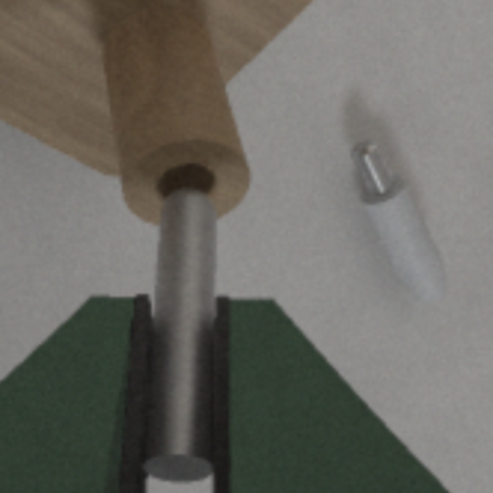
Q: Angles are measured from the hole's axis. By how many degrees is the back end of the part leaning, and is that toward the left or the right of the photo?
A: 11°, toward the left.
